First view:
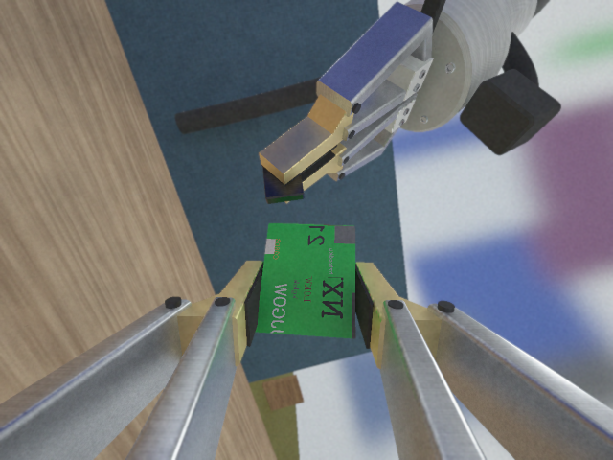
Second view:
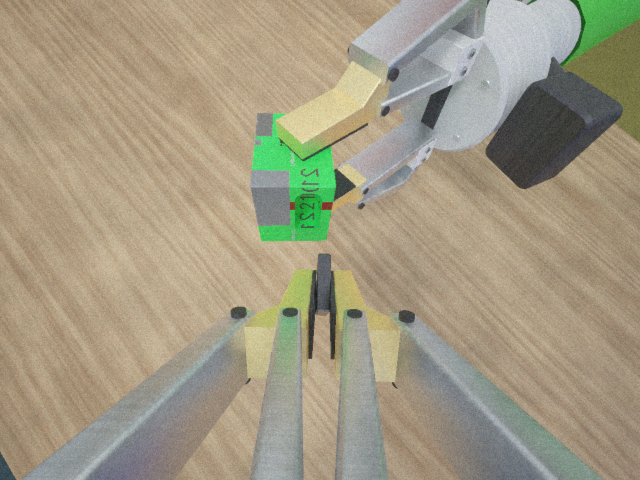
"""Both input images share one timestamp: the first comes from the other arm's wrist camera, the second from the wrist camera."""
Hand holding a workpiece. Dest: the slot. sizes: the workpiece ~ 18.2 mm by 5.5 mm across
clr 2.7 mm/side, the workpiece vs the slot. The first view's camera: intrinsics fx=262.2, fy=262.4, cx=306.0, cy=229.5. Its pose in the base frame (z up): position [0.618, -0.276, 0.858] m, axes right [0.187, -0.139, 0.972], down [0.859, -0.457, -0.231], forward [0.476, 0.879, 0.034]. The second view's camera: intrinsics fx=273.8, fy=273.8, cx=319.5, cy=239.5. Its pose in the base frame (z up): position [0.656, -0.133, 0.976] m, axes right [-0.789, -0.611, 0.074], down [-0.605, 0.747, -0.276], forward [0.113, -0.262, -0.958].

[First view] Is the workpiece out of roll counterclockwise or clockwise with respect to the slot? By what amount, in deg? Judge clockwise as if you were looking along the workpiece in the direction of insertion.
2 degrees counterclockwise

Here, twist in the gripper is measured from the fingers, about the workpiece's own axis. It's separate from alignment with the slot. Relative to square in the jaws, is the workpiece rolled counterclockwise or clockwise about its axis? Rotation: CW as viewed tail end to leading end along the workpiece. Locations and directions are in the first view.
Clockwise

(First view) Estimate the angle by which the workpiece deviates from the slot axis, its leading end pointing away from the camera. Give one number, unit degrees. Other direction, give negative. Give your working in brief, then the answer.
Leading end at (285, 199)
10 mm back along its center line: (283, 182)
If it were straight, that would be at (287, 181)
The difference has a component of 1.0 px away from the camera
At about 1.08 px/mm, that's 1.0 / 1.08 = 0.9 mm
Its tail end leans asin(0.9 / 10) = 5° that way, so its leading end points toward the camera
Answer: -5

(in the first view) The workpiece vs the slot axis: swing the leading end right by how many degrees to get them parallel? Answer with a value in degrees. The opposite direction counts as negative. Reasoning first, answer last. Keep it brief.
Leading end at (285, 199)
10 mm back along its center line: (283, 182)
If it were straight, that would be at (287, 181)
The difference has a component of 4.1 px left
At about 2.05 px/mm, that's 4.1 / 2.05 = 2.0 mm
Its tail end leans asin(2.0 / 10) = 12° that way, so its leading end points right
Answer: -12

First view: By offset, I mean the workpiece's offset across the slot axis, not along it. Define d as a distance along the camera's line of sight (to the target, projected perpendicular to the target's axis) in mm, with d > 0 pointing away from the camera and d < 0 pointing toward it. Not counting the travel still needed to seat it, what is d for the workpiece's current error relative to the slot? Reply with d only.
-5.1

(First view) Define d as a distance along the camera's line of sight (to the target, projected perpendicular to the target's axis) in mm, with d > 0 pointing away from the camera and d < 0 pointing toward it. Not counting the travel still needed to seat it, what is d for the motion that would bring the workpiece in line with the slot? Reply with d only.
5.1

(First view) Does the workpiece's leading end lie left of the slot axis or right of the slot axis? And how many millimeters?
16.7 mm left
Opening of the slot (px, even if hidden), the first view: (318, 232)
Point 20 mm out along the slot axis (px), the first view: (320, 194)
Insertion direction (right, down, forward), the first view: [-0.06, 0.93, -0.36]
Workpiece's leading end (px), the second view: (323, 259)
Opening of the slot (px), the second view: (307, 213)
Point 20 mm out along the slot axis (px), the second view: (309, 254)
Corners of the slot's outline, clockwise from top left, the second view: (294, 194), (323, 194), (318, 229), (295, 229)
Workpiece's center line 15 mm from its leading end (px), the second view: (322, 292)
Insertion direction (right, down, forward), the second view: [-0.06, -0.84, 0.54]
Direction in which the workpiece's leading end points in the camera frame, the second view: [0.02, -0.94, 0.35]
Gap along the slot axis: 13.4 mm
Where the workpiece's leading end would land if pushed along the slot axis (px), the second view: (321, 234)
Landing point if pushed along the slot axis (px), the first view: (282, 225)

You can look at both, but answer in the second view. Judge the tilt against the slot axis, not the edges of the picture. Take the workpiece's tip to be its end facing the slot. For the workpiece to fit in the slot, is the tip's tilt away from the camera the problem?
No

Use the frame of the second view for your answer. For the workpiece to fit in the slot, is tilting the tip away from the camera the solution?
Yes

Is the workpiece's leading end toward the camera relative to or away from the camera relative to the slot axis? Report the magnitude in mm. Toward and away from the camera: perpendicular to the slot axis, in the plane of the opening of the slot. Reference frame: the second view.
16.6 mm away

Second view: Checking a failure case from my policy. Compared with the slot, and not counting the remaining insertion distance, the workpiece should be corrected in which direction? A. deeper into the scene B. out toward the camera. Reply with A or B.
B
